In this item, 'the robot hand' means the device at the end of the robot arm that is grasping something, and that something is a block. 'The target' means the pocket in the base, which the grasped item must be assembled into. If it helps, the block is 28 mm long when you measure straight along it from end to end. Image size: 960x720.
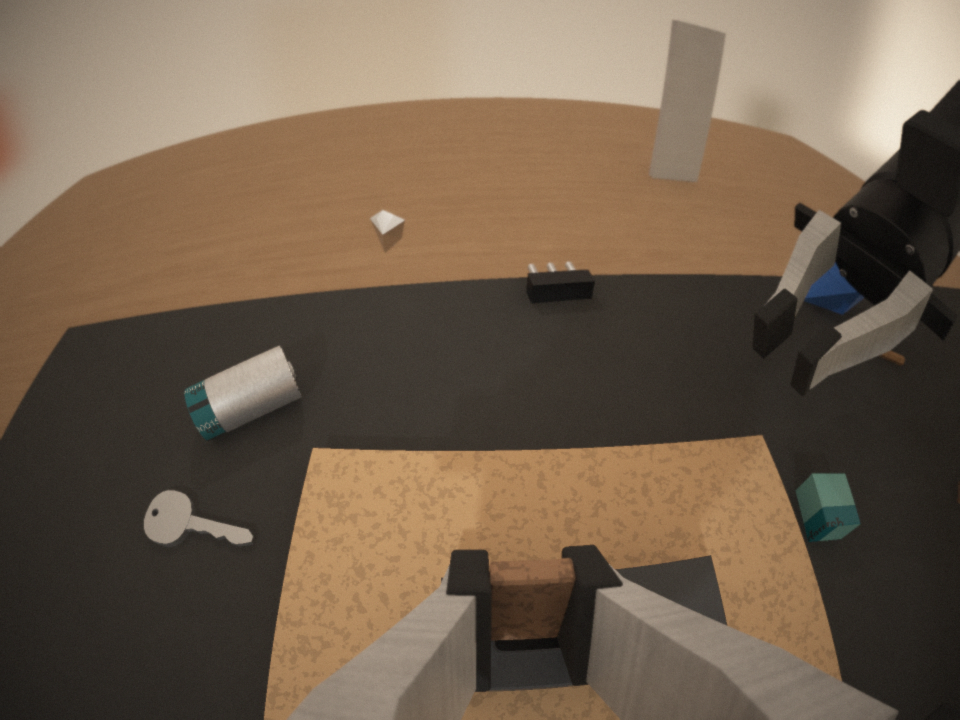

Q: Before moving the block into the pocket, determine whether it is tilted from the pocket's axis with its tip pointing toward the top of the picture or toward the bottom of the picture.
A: Down
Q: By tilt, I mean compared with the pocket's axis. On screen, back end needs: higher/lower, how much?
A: Lower, 17°
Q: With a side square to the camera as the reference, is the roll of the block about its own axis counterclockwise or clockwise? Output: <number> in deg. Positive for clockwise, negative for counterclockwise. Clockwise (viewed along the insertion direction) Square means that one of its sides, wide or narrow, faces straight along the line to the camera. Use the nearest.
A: -13
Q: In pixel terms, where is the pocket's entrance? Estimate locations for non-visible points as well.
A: [533, 633]
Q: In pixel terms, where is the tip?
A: [522, 629]
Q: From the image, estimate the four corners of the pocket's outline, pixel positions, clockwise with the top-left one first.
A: [494, 618], [569, 614], [572, 646], [495, 651]
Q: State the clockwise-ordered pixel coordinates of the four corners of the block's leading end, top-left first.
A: [490, 623], [552, 620], [554, 636], [491, 639]
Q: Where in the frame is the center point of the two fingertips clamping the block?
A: [523, 596]
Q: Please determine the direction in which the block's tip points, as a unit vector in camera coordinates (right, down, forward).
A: [0.00, 0.88, 0.47]
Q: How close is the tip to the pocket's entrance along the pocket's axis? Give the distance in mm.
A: Unclear when looking along the axis: roughly 3 to 16 mm. A side view would settle it.
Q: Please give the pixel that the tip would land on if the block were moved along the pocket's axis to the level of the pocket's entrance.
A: [520, 634]
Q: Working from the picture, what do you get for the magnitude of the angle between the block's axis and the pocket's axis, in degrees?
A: 17 degrees
